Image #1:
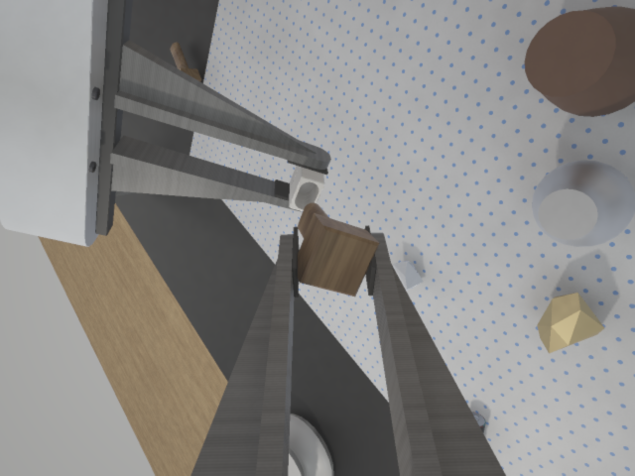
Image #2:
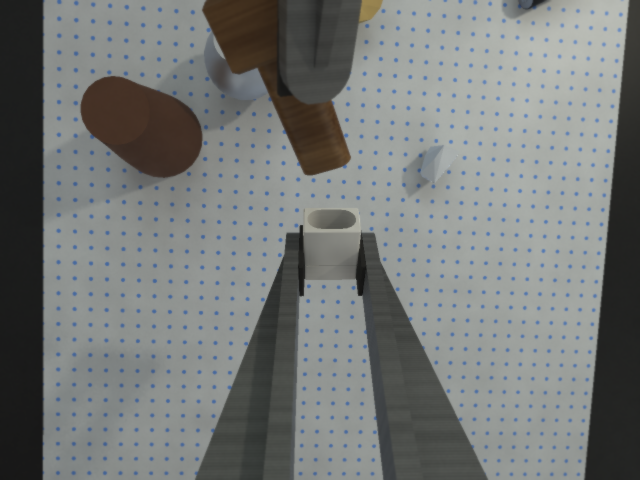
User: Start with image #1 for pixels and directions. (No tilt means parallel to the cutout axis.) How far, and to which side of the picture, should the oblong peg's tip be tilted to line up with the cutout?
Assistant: 11° to the right

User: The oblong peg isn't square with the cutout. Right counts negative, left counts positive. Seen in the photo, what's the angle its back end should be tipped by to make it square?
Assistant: 11°

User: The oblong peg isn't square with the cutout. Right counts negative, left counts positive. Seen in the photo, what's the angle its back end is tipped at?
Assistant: -11°

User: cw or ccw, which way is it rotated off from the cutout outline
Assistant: cw

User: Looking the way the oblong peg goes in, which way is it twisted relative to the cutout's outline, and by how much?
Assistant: Clockwise, 3°

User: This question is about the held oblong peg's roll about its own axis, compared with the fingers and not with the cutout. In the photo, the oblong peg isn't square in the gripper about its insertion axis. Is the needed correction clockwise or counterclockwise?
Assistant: Counterclockwise

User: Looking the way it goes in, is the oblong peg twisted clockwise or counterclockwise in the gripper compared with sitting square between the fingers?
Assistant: It's twisted clockwise in the gripper.

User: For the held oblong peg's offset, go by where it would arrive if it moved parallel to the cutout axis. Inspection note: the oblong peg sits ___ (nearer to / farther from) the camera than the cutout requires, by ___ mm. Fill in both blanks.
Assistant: Nearer to, 2 mm

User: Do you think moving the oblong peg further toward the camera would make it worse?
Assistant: Yes

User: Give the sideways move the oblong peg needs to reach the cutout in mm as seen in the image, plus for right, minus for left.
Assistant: -1 mm

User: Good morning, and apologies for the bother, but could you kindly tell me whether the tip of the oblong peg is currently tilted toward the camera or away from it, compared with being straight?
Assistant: Away

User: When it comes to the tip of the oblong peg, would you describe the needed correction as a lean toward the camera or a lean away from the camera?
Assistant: Toward

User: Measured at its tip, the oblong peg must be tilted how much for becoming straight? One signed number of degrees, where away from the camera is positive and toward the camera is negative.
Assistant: -17°
